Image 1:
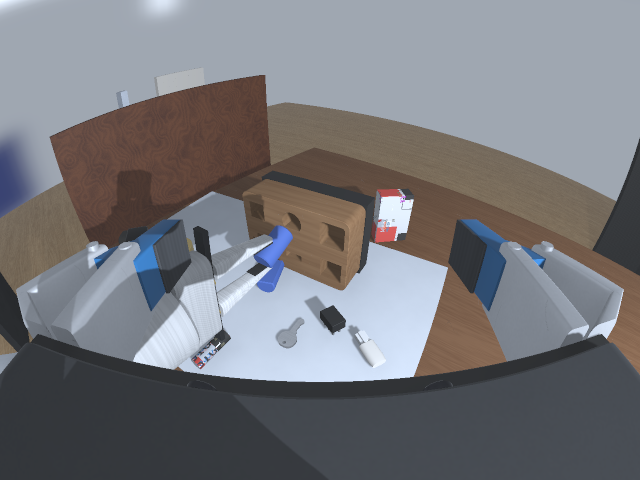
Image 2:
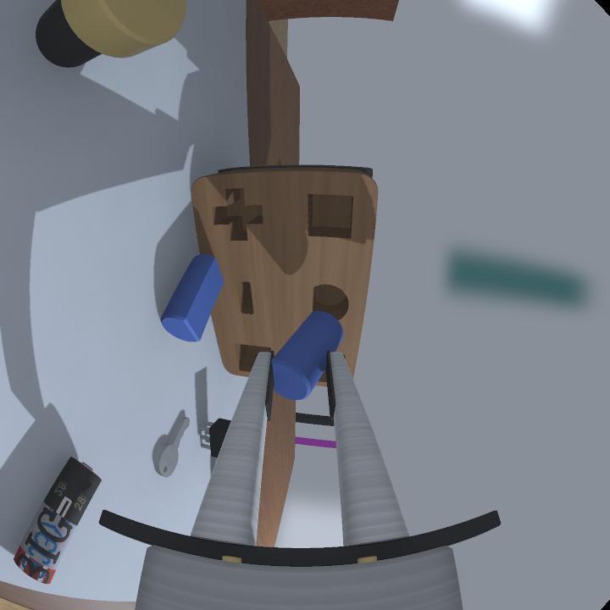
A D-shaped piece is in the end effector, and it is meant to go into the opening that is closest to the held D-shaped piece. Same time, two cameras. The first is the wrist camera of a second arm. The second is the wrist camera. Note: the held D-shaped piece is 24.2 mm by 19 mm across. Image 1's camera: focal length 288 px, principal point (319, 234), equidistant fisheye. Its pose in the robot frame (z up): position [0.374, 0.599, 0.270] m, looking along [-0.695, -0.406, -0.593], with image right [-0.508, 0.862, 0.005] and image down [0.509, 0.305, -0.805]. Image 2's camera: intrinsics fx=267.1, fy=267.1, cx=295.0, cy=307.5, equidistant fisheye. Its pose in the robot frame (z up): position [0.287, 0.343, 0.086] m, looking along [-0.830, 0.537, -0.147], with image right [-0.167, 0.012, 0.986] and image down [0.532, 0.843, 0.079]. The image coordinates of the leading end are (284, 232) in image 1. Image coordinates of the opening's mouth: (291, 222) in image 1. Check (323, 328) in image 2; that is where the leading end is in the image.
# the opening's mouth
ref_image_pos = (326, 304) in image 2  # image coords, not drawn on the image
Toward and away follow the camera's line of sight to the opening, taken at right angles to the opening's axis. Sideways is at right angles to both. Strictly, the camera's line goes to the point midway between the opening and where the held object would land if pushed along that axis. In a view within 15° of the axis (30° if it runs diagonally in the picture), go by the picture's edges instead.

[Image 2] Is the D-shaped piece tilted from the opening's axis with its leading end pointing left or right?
right
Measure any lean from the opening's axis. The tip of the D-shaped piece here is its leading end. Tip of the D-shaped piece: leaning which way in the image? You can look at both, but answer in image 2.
Right
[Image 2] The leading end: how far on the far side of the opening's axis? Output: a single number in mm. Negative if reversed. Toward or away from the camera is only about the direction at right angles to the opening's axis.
4
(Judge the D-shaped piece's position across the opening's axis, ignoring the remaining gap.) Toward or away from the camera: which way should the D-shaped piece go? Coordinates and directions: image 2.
Toward the camera
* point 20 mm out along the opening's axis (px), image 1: (281, 231)
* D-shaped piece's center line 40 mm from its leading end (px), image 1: (264, 259)
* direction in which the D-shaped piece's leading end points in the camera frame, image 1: [0.49, -0.73, 0.48]
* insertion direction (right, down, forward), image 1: [0.51, -0.51, 0.70]
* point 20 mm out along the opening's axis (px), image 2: (323, 323)
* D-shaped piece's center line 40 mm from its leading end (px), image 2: (289, 376)
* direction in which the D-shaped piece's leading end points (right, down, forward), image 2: [0.46, -0.48, 0.75]
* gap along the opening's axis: 20 mm
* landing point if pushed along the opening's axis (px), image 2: (326, 309)
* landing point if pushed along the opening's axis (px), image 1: (294, 223)
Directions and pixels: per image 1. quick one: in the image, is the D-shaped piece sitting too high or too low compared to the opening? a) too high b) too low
b
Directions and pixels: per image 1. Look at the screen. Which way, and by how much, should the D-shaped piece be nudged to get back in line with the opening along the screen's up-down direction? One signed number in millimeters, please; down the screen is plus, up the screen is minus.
-3 mm
